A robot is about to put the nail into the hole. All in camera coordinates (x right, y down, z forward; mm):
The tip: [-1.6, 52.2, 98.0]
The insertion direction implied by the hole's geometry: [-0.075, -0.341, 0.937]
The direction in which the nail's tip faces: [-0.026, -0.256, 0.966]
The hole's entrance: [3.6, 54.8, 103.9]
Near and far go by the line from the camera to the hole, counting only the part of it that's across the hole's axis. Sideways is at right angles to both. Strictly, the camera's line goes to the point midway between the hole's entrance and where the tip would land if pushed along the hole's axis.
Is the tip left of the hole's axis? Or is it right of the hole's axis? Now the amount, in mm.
Left, 5.2 mm

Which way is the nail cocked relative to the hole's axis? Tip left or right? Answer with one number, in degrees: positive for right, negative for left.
2

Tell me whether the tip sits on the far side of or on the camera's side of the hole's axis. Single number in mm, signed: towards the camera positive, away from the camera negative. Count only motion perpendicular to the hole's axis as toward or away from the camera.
4.9

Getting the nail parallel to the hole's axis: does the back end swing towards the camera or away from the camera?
Away
